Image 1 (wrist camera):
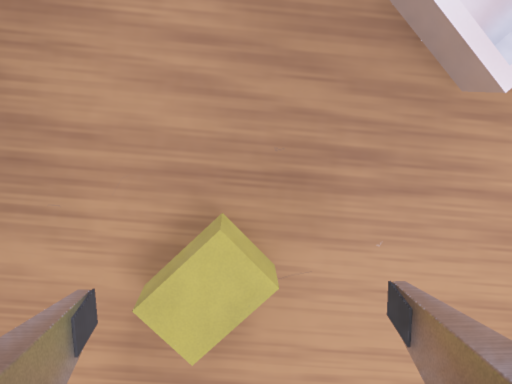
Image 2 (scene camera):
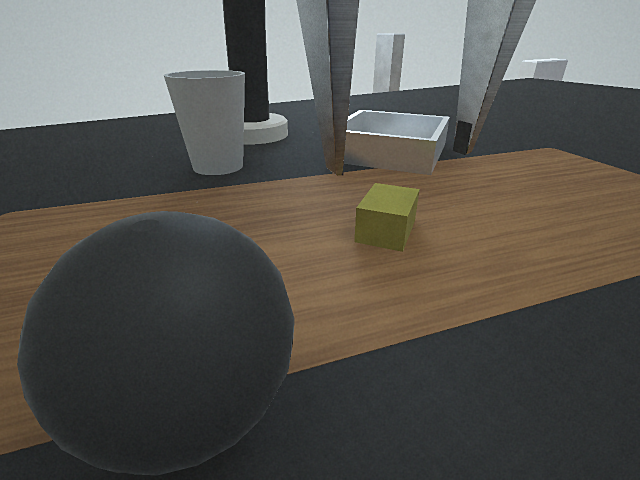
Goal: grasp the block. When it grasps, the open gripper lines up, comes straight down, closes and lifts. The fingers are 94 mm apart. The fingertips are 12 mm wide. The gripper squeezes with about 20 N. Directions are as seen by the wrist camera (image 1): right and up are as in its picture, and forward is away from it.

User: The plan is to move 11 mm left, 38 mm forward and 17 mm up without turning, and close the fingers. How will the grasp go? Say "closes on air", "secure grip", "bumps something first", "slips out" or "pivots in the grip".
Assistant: slips out

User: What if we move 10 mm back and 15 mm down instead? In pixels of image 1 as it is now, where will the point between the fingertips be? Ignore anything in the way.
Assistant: (242, 357)

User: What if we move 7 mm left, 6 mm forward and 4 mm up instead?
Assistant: (223, 285)
